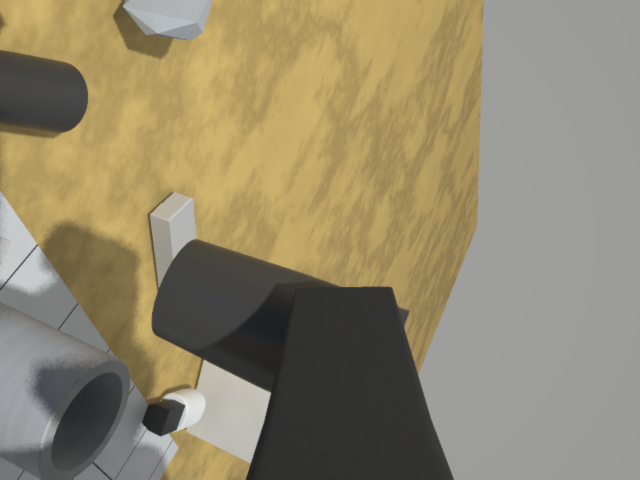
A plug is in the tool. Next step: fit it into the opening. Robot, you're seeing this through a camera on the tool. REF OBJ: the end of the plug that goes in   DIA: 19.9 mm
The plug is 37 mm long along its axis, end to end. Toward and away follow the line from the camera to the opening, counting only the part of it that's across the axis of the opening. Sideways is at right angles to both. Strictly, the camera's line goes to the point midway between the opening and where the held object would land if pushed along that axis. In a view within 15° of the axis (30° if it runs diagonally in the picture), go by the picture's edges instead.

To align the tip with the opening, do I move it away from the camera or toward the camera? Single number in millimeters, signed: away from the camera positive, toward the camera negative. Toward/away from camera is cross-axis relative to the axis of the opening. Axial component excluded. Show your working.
Tip at (178, 287), opening at (89, 421)
Gap along the axis ≈ 14.8 mm
Pushed straight in, it lands at (107, 257)
Its miss has a component of 61.8 px toward the camera
Scale that way ≈ 2.71 px/mm
Offset = 61.8 / 2.71 = 22.8 mm
Answer: +22.8
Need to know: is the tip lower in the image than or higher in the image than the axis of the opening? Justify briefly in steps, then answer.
Tip at (178, 287), opening at (89, 421)
Gap along the axis ≈ 14.8 mm
Pushed straight in, it lands at (107, 257)
Its miss has a component of 155.9 px up in the image
Scale that way ≈ 5.61 px/mm
Offset = 155.9 / 5.61 = 27.8 mm
Answer: higher
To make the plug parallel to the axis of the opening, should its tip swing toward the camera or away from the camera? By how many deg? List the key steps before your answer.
Tip at (178, 287)
10 mm back along its center line: (232, 309)
If it were straight, that would be at (229, 309)
The difference has a component of 2.7 px away from the camera
At about 2.29 px/mm, that's 2.7 / 2.29 = 1.2 mm
Its rear end leans asin(1.2 / 10) = 7° that way, so its tip points toward the camera
Answer: away, 7°
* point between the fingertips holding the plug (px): (345, 335)
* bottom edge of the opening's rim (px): (62, 471)
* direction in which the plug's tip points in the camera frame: [-0.92, -0.35, 0.17]
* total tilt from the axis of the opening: 7°
